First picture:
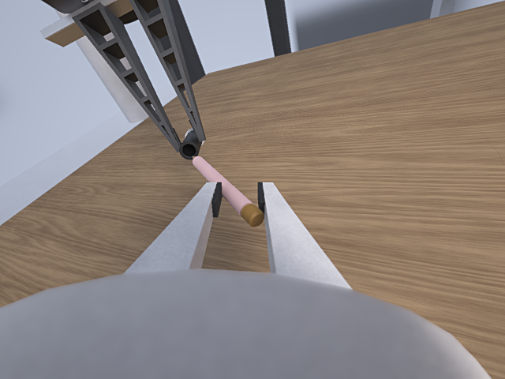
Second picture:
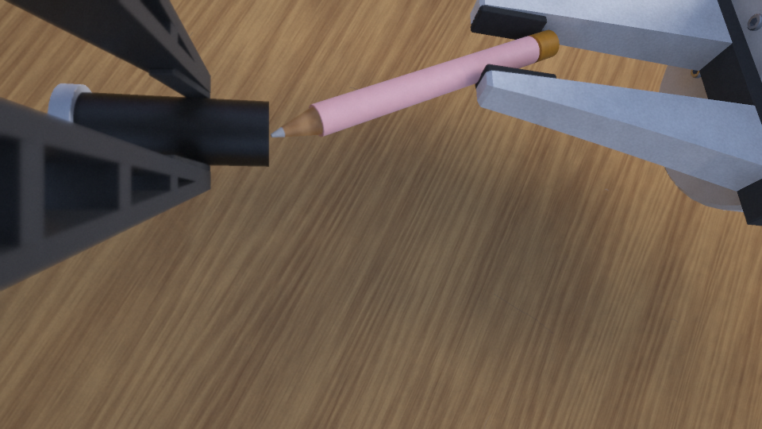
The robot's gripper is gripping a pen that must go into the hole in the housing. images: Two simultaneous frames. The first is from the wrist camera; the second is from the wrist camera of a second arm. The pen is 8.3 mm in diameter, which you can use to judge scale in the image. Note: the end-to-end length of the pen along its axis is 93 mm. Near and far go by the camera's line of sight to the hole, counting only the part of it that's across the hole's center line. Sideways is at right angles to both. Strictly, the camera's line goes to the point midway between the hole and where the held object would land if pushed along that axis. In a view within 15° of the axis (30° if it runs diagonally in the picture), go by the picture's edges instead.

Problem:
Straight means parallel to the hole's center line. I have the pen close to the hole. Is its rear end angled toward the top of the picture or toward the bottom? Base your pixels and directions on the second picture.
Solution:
Top

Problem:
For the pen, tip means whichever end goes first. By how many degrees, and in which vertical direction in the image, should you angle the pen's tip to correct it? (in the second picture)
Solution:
20° up

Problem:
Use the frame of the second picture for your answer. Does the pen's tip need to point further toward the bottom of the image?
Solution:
No

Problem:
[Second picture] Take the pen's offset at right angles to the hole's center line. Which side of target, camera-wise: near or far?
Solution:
Far.

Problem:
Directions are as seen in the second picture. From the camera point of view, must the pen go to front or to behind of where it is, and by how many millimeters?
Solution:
To front, 5.2 mm

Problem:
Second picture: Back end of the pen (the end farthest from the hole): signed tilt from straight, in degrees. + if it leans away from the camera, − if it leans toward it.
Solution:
14°

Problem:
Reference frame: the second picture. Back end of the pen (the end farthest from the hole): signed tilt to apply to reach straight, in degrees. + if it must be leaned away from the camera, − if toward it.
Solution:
-14°
